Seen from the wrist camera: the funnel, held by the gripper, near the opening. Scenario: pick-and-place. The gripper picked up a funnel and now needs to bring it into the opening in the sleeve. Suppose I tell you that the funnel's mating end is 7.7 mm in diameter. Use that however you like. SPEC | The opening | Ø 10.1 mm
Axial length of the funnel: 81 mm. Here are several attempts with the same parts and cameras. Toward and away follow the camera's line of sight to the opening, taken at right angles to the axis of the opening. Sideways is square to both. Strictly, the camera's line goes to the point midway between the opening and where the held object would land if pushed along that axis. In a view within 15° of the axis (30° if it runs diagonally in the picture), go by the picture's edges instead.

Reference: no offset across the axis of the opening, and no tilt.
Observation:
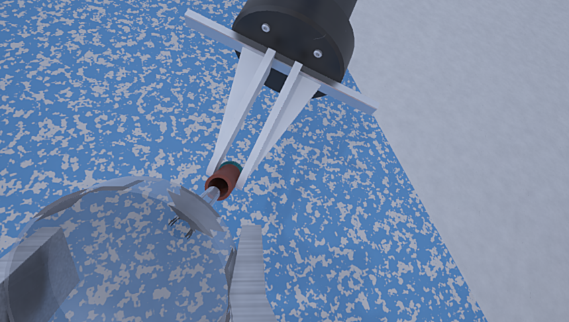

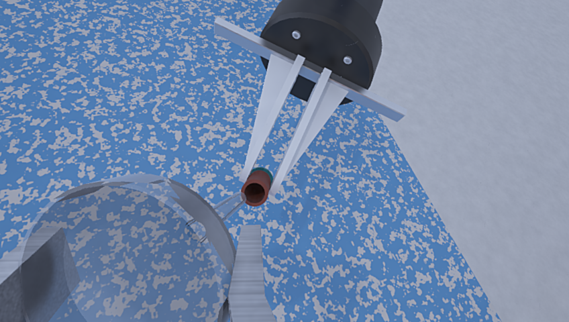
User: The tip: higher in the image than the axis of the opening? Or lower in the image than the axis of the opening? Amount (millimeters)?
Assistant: 0 mm
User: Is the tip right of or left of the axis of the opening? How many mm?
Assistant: 6 mm left
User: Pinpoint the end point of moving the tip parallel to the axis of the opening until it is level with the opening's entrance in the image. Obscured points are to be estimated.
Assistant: (242, 193)
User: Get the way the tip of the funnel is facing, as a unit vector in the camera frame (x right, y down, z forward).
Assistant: [0.14, -0.08, 0.99]
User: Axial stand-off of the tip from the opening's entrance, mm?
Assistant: Can't tell exactly from nearly end-on: roughly 0 to 13 mm. A side view would help.

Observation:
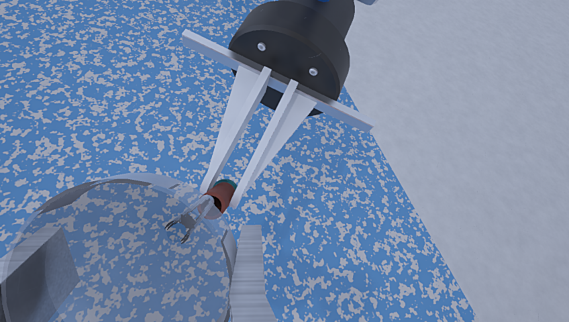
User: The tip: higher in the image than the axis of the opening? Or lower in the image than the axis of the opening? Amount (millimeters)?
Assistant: 4 mm higher
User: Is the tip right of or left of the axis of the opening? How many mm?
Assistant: 0 mm
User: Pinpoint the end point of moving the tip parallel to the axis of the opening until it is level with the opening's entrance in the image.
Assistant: (210, 198)
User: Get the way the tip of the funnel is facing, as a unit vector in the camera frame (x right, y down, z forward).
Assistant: [-0.06, -0.06, 1.00]
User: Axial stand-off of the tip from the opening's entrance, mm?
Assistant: 7 mm

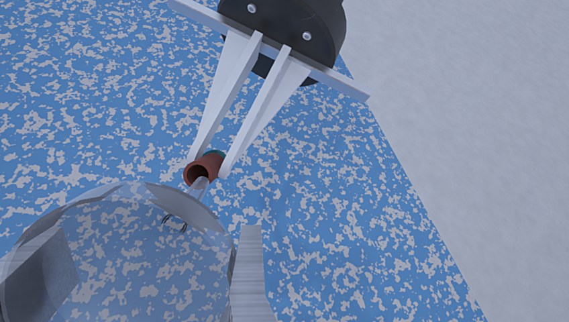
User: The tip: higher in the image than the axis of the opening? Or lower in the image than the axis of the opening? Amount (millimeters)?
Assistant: 3 mm lower
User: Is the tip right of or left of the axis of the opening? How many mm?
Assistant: 3 mm right
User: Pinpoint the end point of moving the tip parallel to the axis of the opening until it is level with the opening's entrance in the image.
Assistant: (203, 181)
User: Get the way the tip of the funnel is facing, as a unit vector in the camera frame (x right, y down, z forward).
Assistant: [-0.08, -0.19, 0.98]
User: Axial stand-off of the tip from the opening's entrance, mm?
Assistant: 3 mm

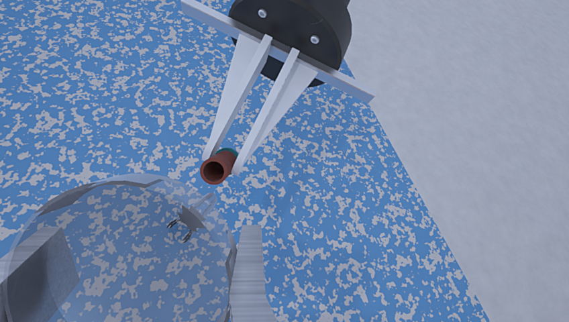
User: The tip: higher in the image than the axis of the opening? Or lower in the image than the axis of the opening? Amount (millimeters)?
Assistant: 11 mm lower
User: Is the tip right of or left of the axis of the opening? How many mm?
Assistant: 1 mm right
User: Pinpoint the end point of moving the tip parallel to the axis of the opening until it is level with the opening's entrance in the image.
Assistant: (215, 193)
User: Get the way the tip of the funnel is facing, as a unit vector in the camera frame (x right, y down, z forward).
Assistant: [-0.04, -0.07, 1.00]
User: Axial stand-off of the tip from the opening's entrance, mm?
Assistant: 11 mm

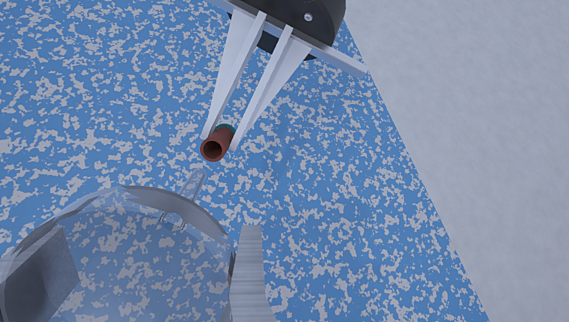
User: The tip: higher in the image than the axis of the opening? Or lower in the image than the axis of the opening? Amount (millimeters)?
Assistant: 4 mm lower
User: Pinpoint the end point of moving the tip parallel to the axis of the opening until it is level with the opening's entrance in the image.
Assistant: (213, 157)
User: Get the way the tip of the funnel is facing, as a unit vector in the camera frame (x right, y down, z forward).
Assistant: [-0.09, -0.26, 0.96]
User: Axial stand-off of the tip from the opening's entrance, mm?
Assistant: 28 mm

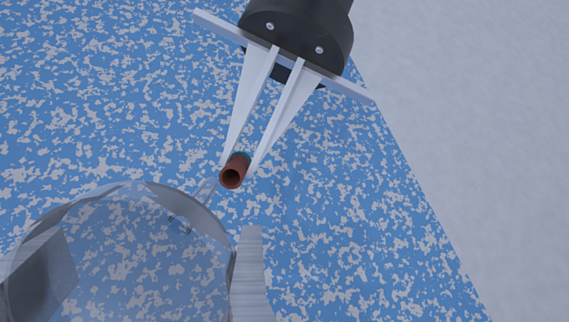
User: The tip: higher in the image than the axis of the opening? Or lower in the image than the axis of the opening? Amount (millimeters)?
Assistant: 5 mm higher
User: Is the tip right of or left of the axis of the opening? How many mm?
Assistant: 4 mm left
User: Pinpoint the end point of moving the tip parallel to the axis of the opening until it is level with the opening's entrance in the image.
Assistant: (223, 168)
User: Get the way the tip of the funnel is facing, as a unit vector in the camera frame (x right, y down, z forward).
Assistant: [-0.03, -0.19, 0.98]
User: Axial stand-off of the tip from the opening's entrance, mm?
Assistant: 29 mm

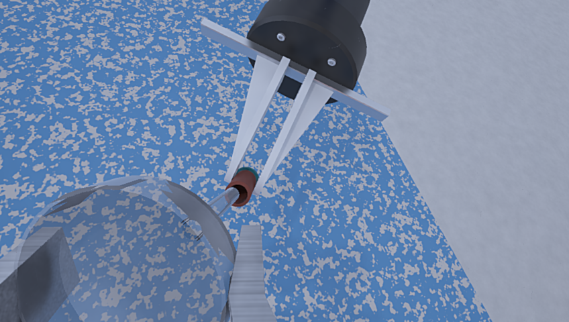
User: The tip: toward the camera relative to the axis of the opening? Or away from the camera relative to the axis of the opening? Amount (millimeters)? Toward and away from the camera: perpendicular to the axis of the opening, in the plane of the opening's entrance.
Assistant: 3 mm toward
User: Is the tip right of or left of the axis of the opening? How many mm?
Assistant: 2 mm left
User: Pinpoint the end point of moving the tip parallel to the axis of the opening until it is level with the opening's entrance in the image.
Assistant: (237, 186)
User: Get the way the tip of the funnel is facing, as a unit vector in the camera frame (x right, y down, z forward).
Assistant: [0.09, -0.11, 0.99]
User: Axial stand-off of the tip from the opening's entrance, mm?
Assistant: 15 mm
